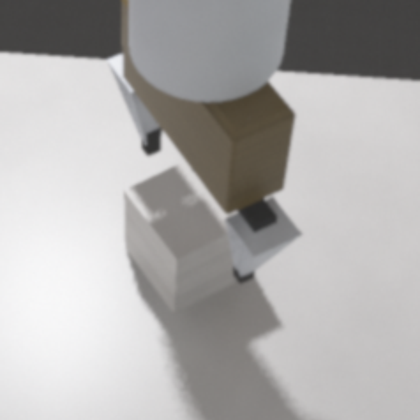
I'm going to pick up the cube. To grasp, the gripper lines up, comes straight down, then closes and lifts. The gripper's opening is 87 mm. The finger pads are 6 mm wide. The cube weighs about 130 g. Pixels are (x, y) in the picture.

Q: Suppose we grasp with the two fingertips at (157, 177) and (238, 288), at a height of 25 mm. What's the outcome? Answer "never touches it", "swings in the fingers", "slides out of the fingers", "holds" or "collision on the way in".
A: holds
